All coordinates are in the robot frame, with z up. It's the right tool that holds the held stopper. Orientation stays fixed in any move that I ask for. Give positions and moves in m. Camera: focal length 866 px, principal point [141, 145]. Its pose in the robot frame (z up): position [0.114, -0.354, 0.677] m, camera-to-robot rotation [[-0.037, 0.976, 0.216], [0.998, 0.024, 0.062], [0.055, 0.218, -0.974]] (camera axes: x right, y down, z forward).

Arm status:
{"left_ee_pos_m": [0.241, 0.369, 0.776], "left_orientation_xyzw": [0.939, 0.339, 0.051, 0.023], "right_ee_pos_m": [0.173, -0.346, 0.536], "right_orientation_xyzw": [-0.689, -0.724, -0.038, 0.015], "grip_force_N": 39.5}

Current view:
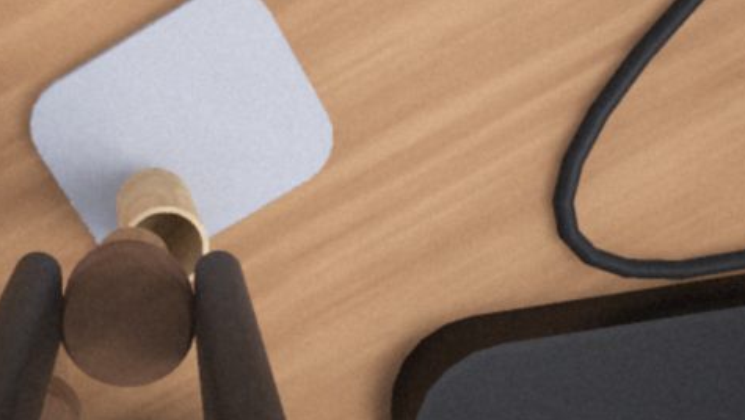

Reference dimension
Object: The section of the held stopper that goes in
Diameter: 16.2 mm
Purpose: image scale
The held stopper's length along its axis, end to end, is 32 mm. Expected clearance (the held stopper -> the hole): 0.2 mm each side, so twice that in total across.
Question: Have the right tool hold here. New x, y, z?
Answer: [0.173, -0.346, 0.536]
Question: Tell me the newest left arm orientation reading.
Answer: [0.939, 0.339, 0.051, 0.023]
